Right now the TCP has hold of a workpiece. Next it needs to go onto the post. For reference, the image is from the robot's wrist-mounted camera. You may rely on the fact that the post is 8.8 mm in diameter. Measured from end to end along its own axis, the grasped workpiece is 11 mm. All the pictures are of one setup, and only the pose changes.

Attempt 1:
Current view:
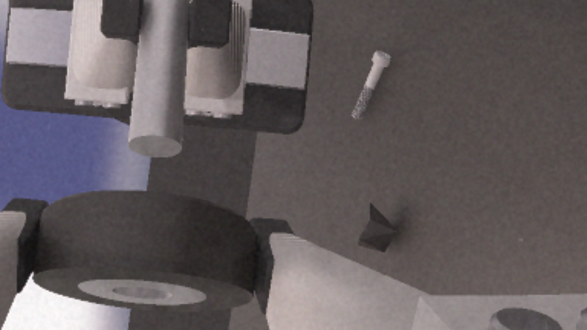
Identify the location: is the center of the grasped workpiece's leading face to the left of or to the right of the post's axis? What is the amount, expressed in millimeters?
0.0 mm
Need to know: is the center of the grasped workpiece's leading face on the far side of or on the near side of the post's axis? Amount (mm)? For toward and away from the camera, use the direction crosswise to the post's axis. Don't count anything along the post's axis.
3.6 mm to the far side
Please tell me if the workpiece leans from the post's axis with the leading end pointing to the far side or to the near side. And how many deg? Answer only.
0.0°
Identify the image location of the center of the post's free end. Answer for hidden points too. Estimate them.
[154, 146]

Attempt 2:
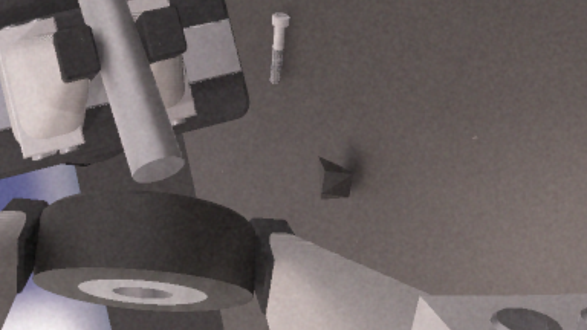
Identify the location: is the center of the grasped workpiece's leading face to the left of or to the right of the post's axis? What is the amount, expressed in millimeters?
4.4 mm left
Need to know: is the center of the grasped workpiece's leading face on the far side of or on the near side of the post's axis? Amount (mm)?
2.4 mm to the far side
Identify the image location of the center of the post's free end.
[158, 170]

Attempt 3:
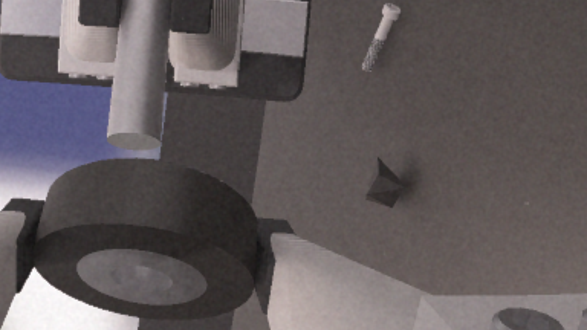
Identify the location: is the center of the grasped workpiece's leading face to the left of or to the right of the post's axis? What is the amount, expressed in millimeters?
3.9 mm right
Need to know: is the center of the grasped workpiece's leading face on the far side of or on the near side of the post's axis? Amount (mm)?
3.5 mm to the far side
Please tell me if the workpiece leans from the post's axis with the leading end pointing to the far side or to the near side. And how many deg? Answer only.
17.7° to the far side
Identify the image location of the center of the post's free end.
[133, 141]

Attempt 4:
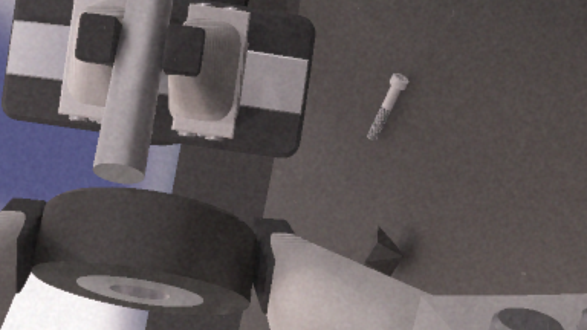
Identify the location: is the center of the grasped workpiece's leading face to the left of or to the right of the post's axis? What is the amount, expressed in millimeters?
6.5 mm right
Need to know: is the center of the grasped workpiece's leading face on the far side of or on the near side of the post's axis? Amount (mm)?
0.5 mm to the near side
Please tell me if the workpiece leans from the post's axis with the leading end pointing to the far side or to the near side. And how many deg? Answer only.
0.0°
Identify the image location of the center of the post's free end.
[118, 173]
